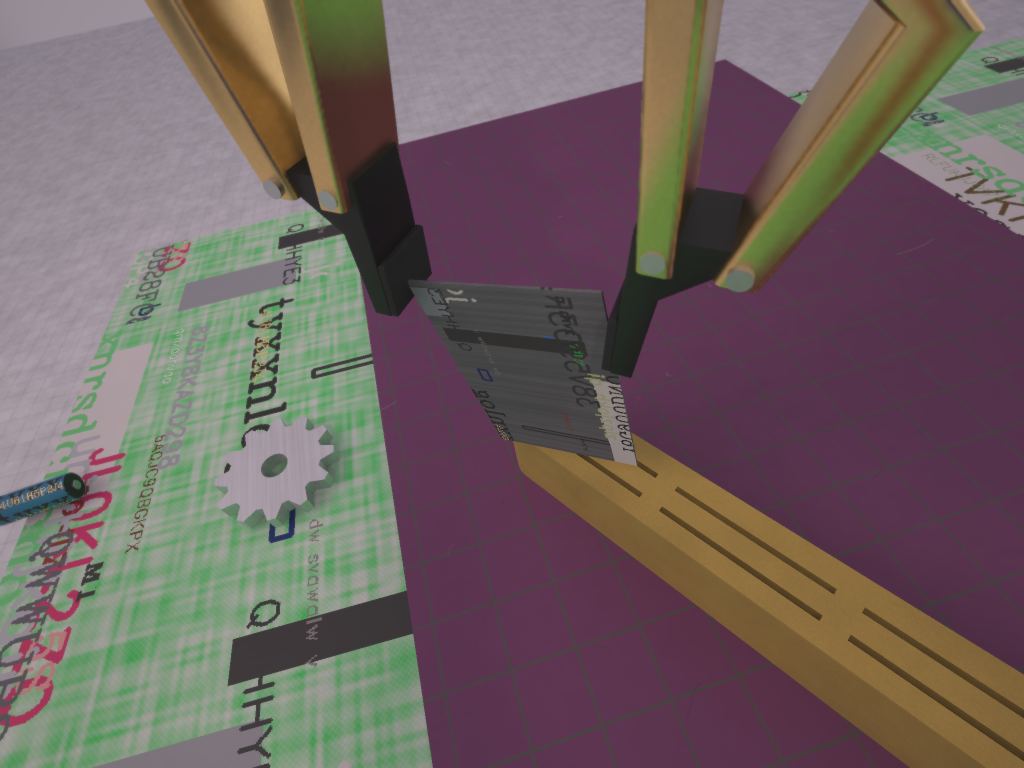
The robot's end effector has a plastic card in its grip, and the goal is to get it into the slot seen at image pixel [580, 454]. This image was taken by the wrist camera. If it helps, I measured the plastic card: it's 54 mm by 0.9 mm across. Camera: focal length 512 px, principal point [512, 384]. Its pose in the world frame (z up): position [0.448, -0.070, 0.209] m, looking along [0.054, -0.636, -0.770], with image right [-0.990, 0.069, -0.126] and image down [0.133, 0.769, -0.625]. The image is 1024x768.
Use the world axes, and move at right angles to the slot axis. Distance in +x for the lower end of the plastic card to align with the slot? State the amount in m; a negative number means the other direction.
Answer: -0.0058

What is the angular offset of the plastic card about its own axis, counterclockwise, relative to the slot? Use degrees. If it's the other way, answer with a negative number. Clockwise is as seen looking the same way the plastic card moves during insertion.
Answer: 21.5

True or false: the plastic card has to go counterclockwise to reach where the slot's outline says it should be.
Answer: False.

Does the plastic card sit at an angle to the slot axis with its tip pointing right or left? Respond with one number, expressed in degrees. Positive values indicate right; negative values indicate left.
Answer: 9.0

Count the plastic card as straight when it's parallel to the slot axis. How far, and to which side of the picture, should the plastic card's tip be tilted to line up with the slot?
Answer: 9.0° to the left

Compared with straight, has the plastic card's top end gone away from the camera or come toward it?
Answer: Toward

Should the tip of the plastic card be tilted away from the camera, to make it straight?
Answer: No

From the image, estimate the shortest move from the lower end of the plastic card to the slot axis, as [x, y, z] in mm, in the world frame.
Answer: [-5.8, -2.0, 0.0]

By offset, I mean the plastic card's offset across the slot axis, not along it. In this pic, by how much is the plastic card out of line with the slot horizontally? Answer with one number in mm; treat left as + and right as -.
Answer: +5.6 mm

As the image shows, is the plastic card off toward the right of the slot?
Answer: No

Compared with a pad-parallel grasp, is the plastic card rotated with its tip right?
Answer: yes

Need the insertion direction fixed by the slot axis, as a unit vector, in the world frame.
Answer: [0.00, 0.00, -1.00]

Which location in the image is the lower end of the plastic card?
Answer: [565, 450]

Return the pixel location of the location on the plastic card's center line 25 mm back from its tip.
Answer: [550, 415]

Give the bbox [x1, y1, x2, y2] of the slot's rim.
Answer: [526, 416, 642, 497]

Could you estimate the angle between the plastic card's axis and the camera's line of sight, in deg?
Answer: 30.5

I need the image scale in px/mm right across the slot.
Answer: 2.6

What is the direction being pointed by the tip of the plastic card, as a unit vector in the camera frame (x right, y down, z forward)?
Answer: [0.28, 0.57, 0.77]

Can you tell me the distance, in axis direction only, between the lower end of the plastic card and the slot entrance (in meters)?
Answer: 0.0071

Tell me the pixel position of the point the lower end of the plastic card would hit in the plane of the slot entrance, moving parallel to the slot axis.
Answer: [566, 460]

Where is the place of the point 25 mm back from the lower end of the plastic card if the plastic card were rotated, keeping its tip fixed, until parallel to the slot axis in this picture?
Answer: [562, 411]
